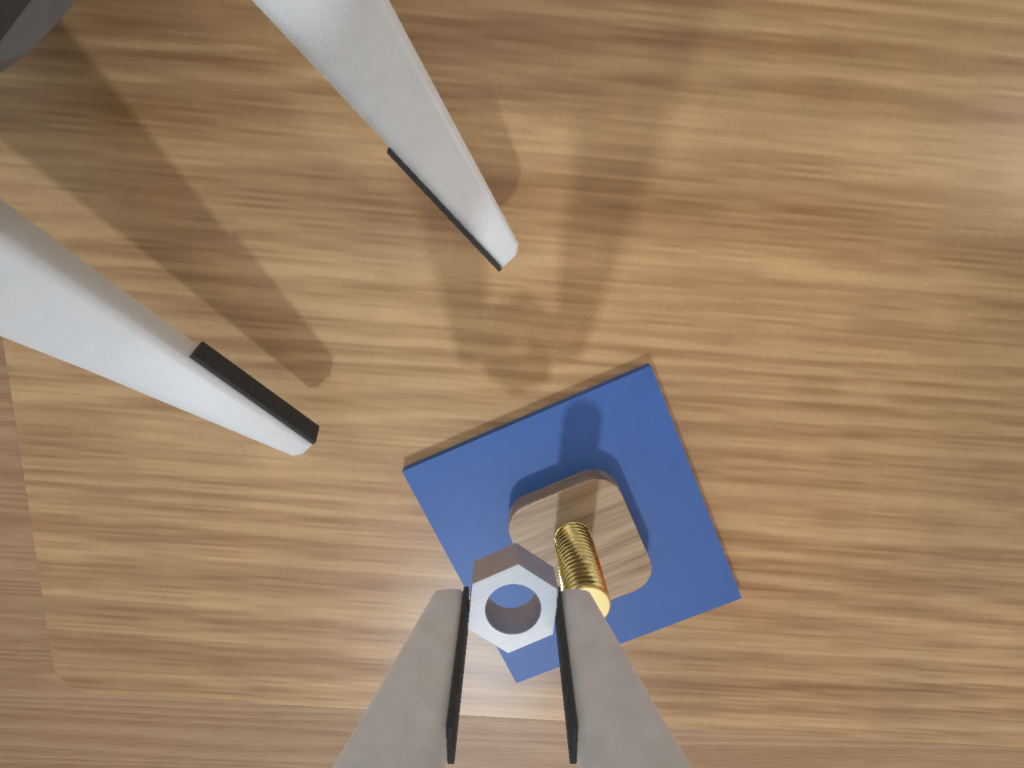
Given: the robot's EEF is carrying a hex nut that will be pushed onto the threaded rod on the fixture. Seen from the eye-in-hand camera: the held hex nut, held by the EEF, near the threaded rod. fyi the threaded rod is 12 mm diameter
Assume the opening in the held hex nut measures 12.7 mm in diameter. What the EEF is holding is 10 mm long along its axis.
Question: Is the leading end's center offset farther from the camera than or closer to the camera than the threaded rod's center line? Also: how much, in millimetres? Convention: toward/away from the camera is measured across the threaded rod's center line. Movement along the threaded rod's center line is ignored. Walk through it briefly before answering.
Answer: Leading end at (511, 584), threaded rod at (588, 606)
Gap along the axis ≈ 4.0 mm
Pushed straight on, it lands at (511, 574)
Its miss has a component of 40.4 px closer to the camera
Scale that way ≈ 3.46 px/mm
Offset = 40.4 / 3.46 = 11.7 mm
Answer: closer, 11.7 mm
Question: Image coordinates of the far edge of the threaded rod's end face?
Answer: (590, 625)
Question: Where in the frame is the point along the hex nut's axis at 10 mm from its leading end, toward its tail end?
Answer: (513, 609)
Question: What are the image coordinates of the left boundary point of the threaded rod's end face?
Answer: (565, 609)
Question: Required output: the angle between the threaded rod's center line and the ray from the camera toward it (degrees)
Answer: 37°
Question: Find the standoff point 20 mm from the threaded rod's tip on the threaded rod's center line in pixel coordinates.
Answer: (600, 664)
